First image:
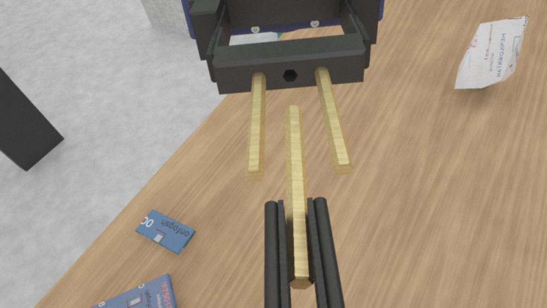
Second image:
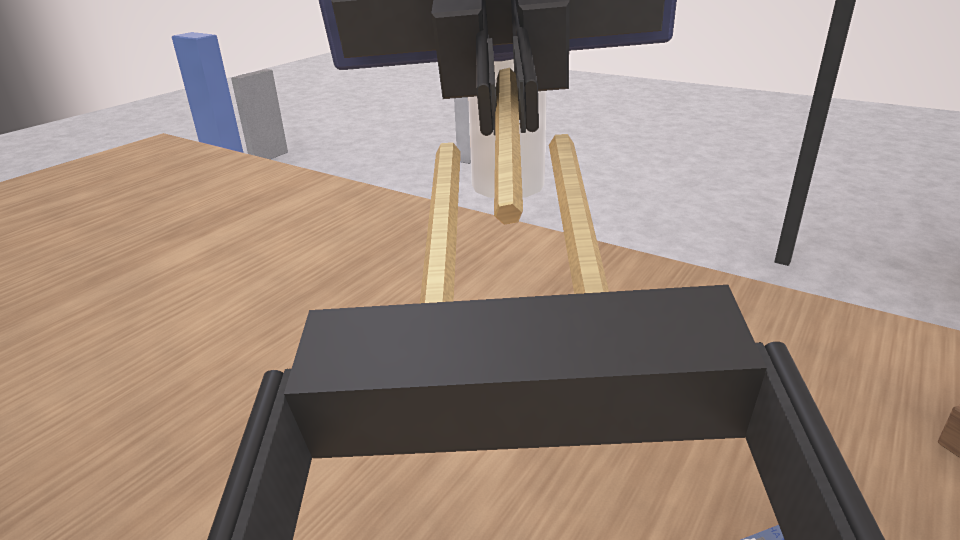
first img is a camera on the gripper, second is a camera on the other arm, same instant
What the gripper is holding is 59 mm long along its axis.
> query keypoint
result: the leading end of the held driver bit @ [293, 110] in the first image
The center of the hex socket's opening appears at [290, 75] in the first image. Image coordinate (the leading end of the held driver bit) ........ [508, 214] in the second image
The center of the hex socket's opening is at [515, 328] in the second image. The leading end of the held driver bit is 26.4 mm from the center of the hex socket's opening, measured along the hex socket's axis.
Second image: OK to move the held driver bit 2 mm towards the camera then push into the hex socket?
Not yet. That move goes the wrong way. Turn the held driver bit 9 degrees counterclockwise, as seen from its rear end. Shift the held driver bit 2 mm away from the camera. Then guide it straight in.
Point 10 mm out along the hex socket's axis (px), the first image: [291, 89]
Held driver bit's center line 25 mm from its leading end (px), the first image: [295, 163]
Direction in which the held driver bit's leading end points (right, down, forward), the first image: [0.02, -0.65, 0.76]
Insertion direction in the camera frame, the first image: [-0.01, -0.65, 0.76]
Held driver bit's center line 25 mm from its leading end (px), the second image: [507, 144]
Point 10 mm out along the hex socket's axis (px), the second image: [512, 282]
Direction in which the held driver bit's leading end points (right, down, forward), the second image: [-0.03, 0.64, -0.77]
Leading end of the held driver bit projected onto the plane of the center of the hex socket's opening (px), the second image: [515, 319]
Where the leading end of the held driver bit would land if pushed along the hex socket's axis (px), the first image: [289, 71]
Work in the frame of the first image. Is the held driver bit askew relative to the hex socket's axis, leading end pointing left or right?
Right
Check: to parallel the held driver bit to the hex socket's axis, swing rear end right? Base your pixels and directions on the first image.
Yes
